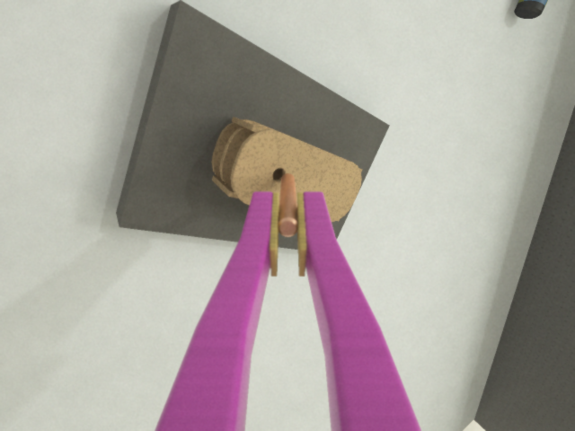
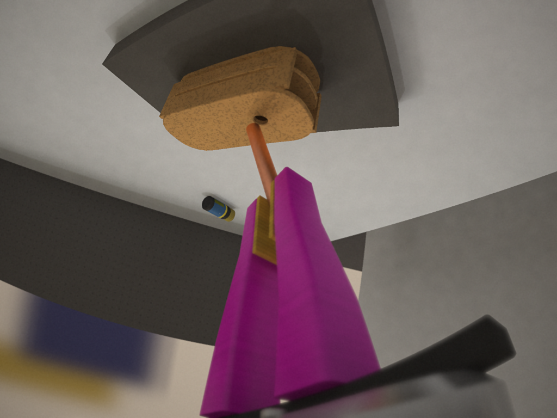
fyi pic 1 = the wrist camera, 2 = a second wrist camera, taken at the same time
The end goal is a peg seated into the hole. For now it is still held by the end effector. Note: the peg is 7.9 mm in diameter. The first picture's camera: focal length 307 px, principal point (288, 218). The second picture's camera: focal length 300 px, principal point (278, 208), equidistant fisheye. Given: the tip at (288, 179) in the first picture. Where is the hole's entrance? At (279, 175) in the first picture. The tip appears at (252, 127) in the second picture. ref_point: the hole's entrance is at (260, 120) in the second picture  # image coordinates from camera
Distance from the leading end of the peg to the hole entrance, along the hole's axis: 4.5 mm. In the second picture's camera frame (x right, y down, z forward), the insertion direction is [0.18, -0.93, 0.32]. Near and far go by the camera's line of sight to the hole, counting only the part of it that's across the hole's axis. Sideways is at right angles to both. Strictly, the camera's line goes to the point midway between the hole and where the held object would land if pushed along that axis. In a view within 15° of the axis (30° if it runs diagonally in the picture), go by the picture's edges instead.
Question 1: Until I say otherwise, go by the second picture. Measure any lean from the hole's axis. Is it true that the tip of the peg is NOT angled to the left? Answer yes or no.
no
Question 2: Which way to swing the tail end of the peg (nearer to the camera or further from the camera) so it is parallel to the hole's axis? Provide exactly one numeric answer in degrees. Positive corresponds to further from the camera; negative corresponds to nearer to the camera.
25
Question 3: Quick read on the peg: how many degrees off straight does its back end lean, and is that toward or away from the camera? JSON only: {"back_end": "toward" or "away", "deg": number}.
{"back_end": "toward", "deg": 25}
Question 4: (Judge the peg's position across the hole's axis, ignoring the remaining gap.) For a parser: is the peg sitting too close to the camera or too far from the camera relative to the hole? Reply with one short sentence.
It is too far from the camera.
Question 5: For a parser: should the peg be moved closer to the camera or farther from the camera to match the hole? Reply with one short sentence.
It should be moved closer to the camera.
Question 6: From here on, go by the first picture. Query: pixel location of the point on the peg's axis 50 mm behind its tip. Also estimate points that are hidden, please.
(288, 208)
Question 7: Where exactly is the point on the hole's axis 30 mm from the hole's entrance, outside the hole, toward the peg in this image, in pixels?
(307, 193)
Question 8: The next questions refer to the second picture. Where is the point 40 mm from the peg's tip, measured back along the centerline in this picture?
(269, 176)
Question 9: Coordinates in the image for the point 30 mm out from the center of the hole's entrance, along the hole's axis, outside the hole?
(248, 167)
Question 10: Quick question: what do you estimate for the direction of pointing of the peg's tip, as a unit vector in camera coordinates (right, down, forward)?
[-0.25, -0.76, 0.60]
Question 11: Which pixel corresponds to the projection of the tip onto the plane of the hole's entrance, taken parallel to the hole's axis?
(254, 121)
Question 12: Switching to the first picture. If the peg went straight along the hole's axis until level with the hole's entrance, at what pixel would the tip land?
(284, 177)
